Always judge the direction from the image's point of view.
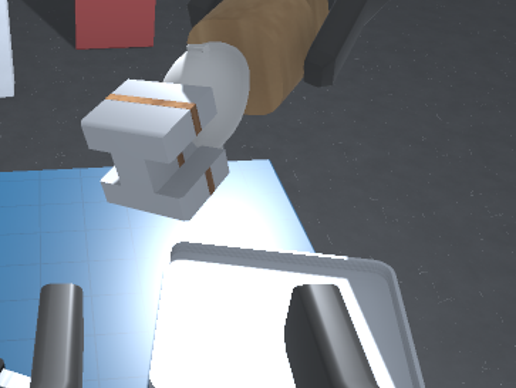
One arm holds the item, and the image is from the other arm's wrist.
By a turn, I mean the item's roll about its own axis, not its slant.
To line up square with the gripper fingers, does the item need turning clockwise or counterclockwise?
Clockwise
